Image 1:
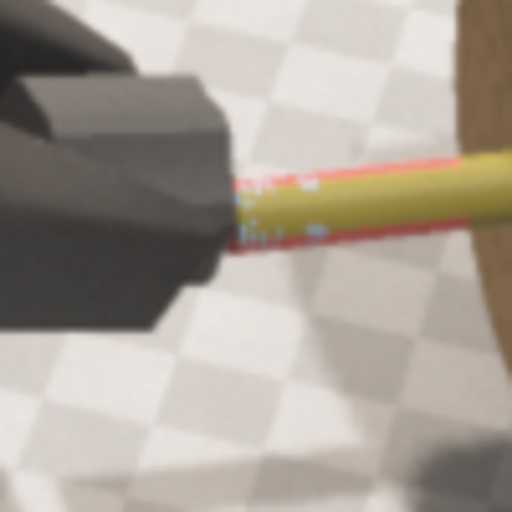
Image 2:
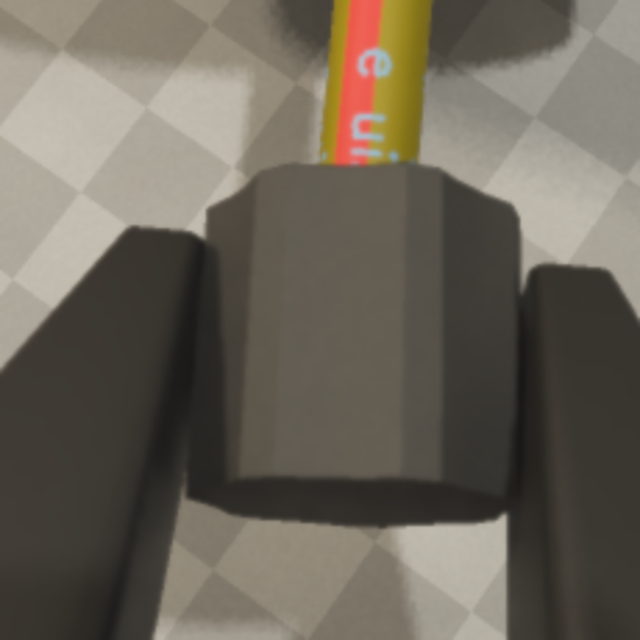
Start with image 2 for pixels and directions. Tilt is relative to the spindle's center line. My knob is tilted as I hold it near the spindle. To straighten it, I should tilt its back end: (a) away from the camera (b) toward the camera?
a
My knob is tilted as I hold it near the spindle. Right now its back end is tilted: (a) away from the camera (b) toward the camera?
b
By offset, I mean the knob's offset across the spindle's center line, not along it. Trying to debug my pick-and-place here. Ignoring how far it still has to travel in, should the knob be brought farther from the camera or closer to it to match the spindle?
Farther
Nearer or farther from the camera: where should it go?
farther
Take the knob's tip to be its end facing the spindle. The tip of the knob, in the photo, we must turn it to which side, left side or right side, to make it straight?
right
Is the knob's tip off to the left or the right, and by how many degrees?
The left, 3°
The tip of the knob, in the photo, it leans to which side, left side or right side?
left
